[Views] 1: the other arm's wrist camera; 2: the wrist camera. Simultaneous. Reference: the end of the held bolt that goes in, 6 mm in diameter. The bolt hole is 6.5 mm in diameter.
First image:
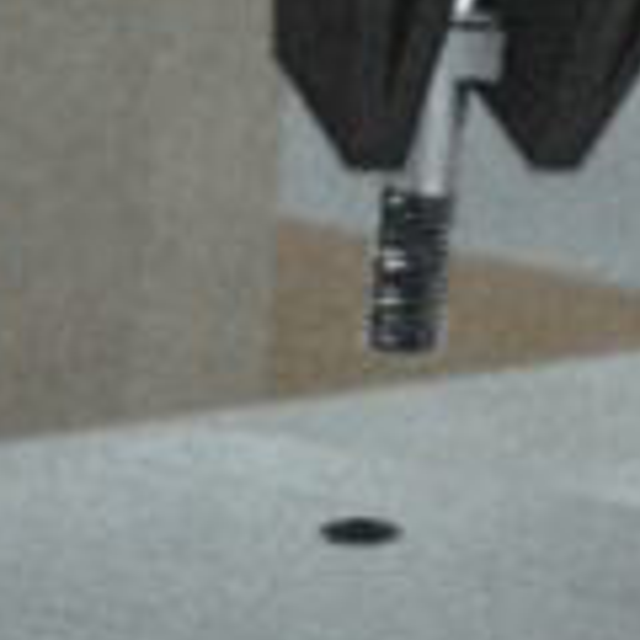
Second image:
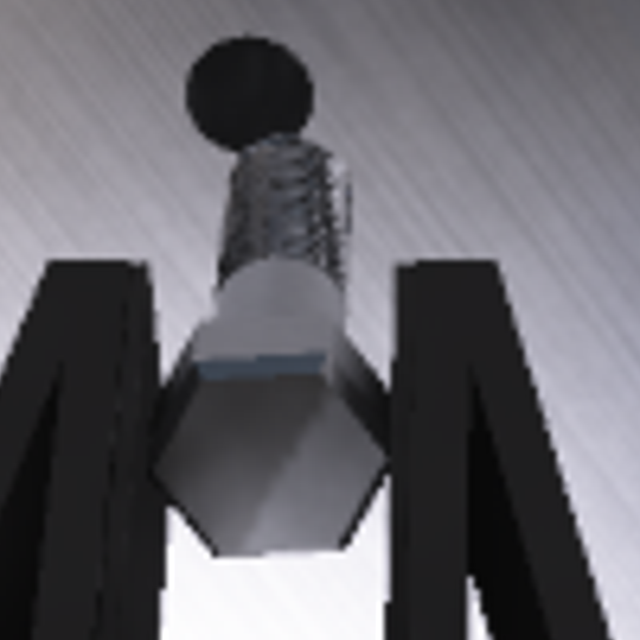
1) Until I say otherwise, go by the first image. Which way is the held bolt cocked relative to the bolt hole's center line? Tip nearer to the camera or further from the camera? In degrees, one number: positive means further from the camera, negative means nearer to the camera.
2
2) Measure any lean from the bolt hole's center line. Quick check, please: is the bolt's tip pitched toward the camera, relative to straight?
No
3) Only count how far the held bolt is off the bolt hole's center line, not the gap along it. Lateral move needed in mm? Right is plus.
-2.1 mm
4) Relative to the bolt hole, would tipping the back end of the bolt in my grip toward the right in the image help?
No
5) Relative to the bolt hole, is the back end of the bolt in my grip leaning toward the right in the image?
Yes
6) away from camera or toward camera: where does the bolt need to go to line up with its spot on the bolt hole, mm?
toward camera, 1.9 mm
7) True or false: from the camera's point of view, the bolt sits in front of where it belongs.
False
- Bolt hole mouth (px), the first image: (361, 532)
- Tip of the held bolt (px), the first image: (401, 349)
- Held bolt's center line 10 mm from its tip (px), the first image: (415, 221)
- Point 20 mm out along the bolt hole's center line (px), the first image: (376, 273)
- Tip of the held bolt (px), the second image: (289, 189)
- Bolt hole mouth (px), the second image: (249, 96)
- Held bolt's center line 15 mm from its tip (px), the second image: (278, 340)
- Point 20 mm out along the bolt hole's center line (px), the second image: (221, 257)
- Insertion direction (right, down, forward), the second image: [0.00, -0.37, 0.93]
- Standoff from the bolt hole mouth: 13.8 mm
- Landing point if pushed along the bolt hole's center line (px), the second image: (303, 82)
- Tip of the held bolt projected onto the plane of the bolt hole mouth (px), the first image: (390, 524)
